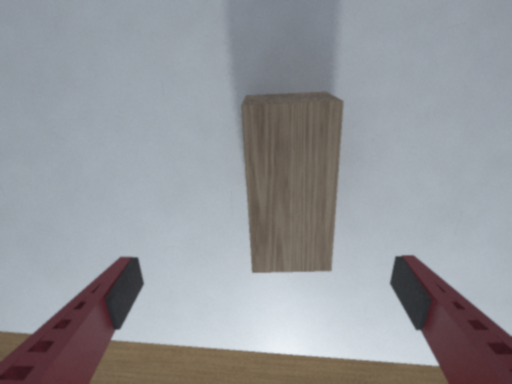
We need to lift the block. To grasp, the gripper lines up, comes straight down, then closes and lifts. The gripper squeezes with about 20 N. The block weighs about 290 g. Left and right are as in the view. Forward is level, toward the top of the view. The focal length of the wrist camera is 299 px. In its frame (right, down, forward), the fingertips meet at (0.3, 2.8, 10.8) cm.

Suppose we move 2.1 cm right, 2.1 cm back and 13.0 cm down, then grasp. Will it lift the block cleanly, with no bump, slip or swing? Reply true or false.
true

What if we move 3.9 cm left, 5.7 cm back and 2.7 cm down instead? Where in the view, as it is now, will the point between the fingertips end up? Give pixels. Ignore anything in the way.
(189, 324)

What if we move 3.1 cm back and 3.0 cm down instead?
(264, 280)
